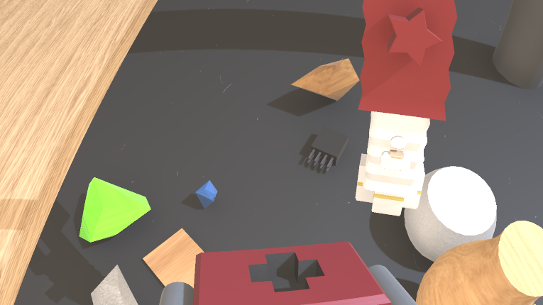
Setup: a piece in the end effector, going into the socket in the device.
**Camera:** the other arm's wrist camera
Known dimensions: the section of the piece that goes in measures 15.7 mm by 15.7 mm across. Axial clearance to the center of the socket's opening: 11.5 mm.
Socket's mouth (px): (285, 270)
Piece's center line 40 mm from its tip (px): (405, 33)
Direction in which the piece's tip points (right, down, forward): [0.06, 0.89, 0.45]
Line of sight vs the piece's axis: 60°
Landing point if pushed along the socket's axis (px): (382, 239)
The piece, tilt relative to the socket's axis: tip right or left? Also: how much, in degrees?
Left, 3°
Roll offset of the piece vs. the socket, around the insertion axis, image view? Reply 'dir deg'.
cw 25
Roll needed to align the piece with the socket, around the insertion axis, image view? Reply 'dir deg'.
ccw 25
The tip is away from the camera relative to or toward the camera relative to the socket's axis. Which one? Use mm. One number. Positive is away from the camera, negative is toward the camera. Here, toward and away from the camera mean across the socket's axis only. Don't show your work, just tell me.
+18.5
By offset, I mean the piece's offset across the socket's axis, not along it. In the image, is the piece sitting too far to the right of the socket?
Yes
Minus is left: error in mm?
22.6 mm
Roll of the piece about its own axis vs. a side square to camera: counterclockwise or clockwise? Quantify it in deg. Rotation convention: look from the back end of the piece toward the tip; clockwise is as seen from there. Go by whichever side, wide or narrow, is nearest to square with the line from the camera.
Counterclockwise, 4°
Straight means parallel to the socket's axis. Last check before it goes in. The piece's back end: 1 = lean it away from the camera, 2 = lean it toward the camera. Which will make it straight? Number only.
1
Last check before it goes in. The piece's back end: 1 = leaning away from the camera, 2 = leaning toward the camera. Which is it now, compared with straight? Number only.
2
